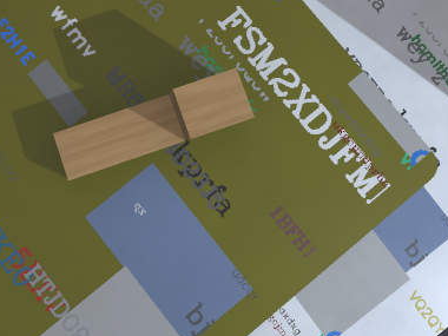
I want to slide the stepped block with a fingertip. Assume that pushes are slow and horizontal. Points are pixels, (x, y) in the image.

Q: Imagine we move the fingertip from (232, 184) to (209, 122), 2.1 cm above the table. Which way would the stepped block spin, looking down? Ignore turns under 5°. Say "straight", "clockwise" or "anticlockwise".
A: anticlockwise
